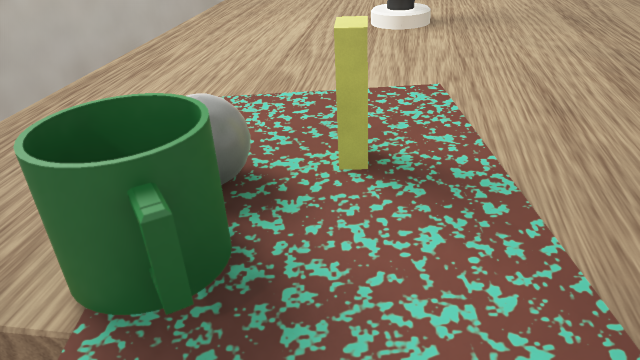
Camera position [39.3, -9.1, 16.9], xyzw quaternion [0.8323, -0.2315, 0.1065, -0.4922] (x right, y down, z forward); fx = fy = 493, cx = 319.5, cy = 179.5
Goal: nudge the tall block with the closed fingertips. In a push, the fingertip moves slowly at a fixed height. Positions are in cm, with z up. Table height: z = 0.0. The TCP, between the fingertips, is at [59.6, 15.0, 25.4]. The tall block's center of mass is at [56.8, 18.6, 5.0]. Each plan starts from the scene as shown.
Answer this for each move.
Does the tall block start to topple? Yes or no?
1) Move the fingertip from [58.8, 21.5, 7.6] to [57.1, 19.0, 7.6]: Yes
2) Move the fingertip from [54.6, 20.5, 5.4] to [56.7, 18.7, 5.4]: Yes
